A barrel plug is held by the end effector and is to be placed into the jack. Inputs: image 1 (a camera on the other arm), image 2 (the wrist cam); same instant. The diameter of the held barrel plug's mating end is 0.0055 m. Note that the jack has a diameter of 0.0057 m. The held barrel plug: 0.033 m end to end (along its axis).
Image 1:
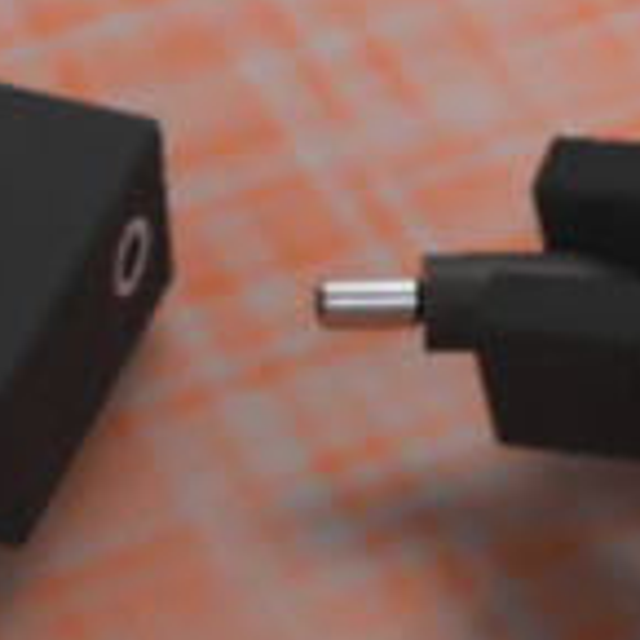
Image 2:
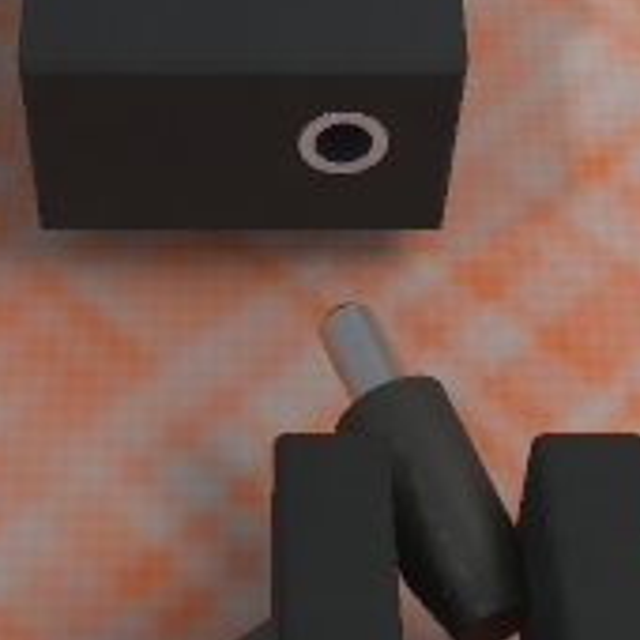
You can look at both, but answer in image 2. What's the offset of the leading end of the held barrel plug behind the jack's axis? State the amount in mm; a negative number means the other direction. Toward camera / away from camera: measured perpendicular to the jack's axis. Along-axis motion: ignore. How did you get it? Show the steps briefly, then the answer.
Image 2: tip at (343, 316), jack at (343, 143)
Image 1: tip at (316, 304), jack at (131, 257)
Let g be the gap along the axis, d the offset away from image 2's camera, and s the offset to the right in image 2
s ≈ -0.7 mm
In image 2 it looks 15.2 mm out along the axis: 0.74 g + 0.67 d = 15.2
In image 1 it looks 19.7 mm out along the axis: 0.95 g + 0.25 d + 0.19 s = 19.7
Solving: g = 21.0 mm, d = -0.5 mm
Answer: -0.5
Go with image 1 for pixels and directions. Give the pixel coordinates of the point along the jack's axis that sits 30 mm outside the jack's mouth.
(400, 323)
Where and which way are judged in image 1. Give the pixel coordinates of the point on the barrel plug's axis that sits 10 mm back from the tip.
(413, 303)
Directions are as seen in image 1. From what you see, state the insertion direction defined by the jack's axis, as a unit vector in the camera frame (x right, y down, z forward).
[-0.94, -0.22, 0.27]
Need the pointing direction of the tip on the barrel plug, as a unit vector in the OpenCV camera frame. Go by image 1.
[-1.00, 0.01, 0.02]
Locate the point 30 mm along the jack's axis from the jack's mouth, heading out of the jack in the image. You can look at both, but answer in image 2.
(354, 402)
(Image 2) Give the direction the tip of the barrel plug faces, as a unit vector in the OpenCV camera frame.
[-0.34, -0.82, 0.46]
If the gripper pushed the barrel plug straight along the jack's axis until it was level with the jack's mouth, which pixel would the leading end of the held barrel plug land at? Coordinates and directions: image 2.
(336, 138)
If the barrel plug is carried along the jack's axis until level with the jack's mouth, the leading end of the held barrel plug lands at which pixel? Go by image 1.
(128, 257)
